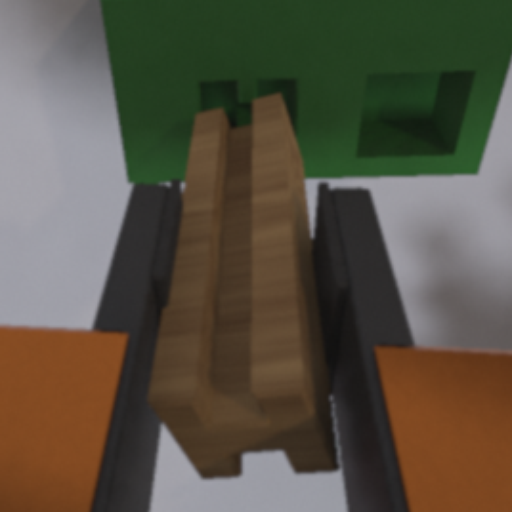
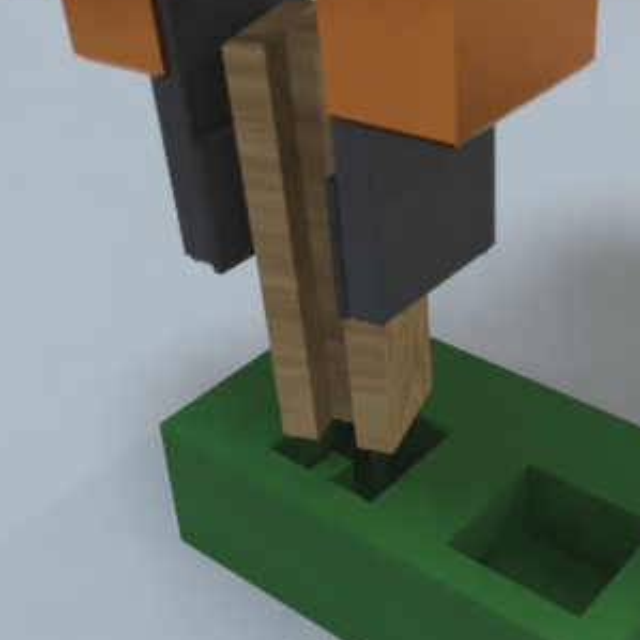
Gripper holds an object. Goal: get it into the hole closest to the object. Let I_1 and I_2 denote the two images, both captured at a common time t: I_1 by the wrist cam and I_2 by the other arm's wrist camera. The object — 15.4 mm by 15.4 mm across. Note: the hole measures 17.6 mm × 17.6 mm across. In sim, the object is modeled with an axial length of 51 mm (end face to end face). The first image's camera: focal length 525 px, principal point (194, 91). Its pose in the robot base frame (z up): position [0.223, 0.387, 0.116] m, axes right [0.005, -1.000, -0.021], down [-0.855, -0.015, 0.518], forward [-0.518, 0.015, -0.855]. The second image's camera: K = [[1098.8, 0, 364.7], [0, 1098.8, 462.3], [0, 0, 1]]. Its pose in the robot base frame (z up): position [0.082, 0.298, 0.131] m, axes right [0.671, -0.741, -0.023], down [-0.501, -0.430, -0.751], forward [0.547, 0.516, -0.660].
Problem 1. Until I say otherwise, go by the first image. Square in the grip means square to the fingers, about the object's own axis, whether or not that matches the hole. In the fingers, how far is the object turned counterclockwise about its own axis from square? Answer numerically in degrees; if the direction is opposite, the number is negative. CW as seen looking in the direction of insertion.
+17.0

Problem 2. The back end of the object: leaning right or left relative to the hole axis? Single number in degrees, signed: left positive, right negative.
+4.4

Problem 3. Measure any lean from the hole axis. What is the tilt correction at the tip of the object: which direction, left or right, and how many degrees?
Left, 4.4°

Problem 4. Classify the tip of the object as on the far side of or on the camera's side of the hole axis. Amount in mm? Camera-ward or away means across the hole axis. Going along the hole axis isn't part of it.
far side, 0.1 mm

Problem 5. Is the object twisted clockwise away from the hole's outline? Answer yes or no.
No

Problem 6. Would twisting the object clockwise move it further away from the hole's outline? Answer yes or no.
No
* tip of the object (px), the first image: (250, 136)
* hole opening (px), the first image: (248, 121)
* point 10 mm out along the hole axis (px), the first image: (251, 154)
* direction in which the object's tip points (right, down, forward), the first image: [0.10, -0.52, 0.85]
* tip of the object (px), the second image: (360, 412)
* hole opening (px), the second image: (360, 438)
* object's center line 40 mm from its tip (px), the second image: (329, 126)
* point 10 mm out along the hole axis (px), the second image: (358, 380)
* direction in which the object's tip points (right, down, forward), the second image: [0.08, 0.78, 0.62]
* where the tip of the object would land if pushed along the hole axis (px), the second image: (360, 439)
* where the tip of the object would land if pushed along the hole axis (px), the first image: (248, 122)

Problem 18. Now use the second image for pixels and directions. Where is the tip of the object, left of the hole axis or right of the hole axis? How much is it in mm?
0.0 mm

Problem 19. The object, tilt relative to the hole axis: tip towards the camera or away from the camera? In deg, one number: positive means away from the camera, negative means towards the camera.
-2.9
